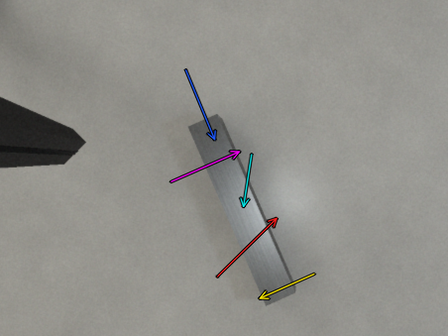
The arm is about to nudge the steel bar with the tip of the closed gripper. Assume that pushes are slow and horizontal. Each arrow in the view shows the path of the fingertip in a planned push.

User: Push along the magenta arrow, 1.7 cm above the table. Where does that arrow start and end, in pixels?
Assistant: From (170, 181) to (239, 151)

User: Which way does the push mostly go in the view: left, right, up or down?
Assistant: right

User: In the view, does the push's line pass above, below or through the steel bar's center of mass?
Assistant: Above it

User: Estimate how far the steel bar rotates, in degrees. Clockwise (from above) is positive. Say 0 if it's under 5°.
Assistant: 24
